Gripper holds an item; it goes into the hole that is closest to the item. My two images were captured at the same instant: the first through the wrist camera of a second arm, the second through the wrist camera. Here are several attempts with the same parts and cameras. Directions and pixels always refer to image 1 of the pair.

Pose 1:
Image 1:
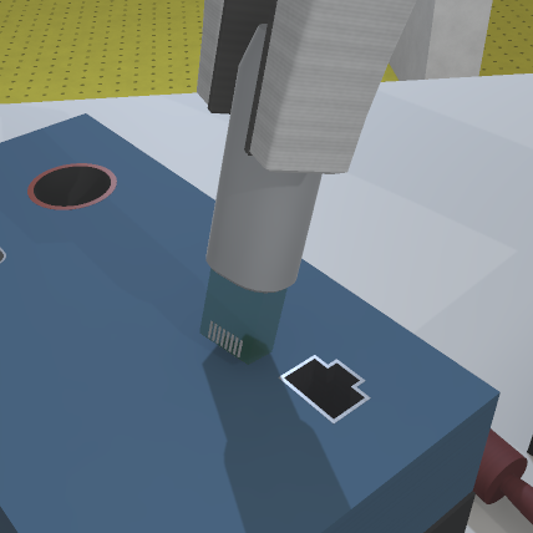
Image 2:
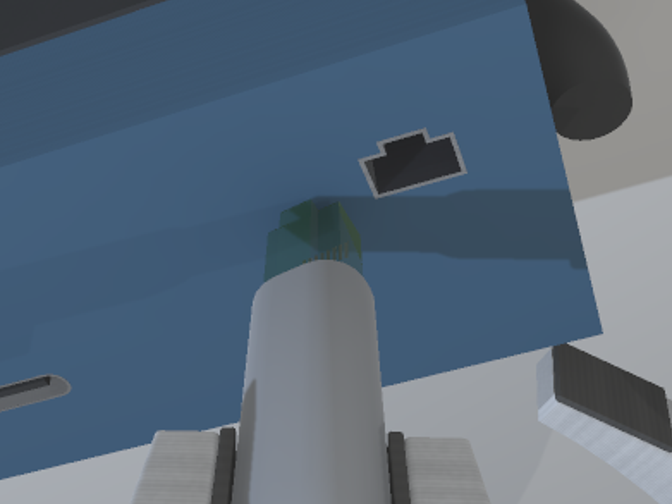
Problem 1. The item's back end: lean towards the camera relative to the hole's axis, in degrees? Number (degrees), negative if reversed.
-10
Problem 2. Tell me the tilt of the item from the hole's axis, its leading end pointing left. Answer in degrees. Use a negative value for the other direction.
+11
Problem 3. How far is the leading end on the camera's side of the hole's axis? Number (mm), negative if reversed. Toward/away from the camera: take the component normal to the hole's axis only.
-8.8

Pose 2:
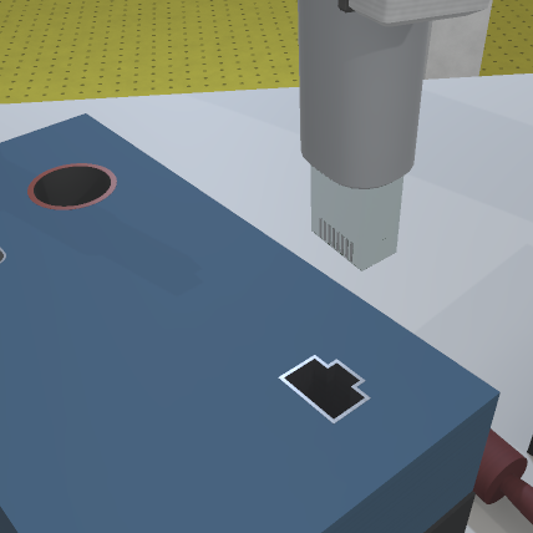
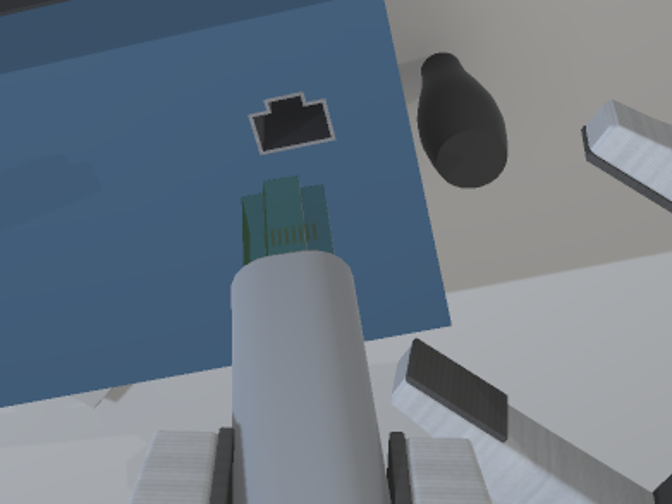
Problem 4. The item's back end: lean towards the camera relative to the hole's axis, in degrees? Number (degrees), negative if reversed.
+5
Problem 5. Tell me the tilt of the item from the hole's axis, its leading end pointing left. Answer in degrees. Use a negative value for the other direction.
-2
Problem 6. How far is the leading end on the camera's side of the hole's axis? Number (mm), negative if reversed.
-3.4

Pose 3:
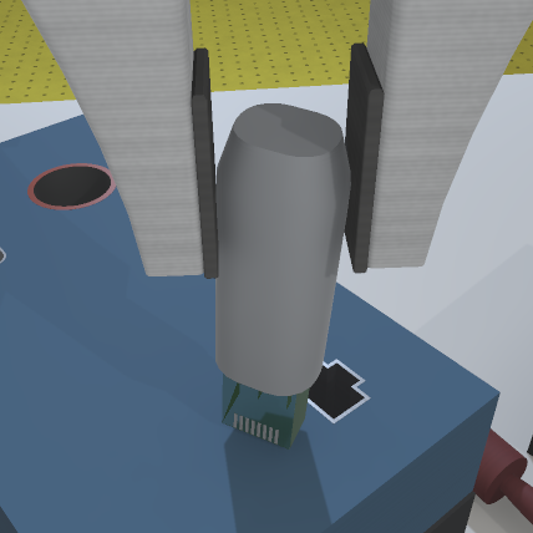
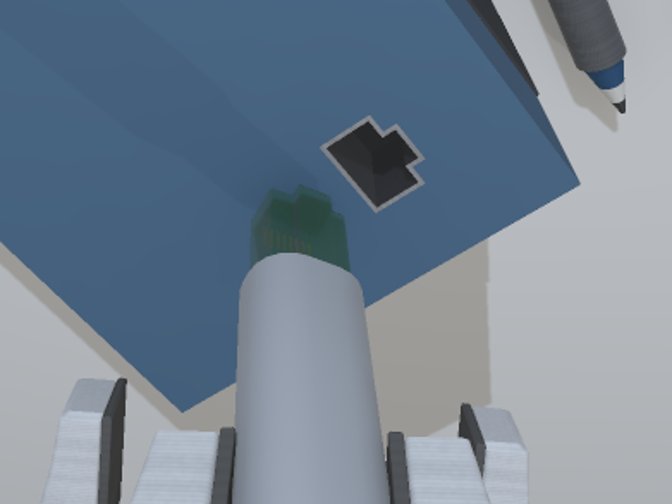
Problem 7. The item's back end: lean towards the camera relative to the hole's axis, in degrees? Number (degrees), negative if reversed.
+4
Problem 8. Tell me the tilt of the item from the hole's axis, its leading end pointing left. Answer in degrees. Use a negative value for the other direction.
+4
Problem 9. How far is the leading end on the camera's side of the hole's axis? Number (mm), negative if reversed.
+9.0

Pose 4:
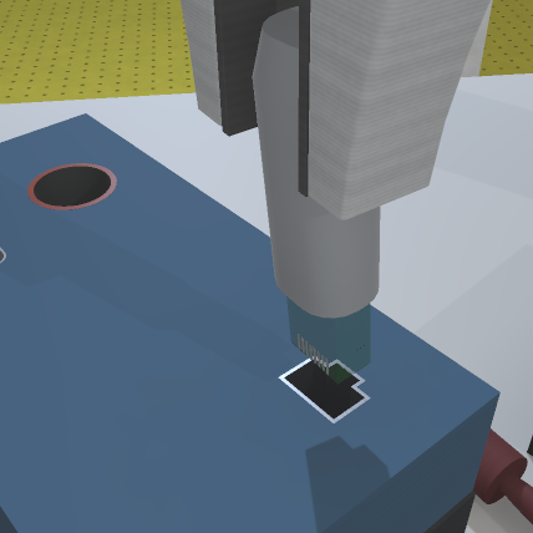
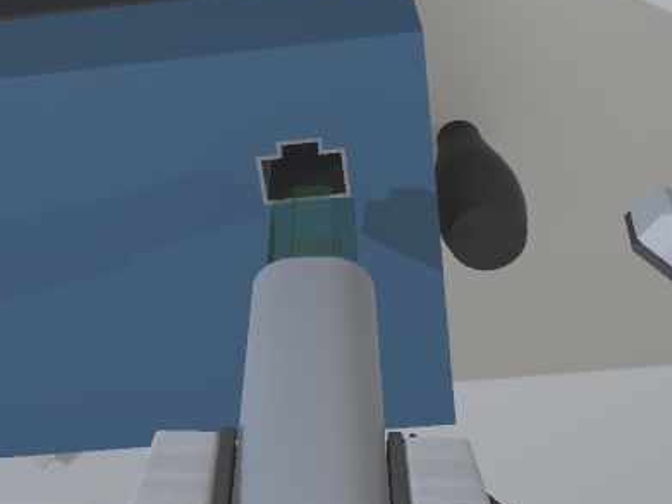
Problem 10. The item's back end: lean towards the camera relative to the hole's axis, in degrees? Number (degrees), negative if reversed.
+4
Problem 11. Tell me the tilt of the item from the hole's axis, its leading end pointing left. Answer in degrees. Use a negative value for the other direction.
-4
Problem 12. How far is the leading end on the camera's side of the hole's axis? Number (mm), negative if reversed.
+1.7
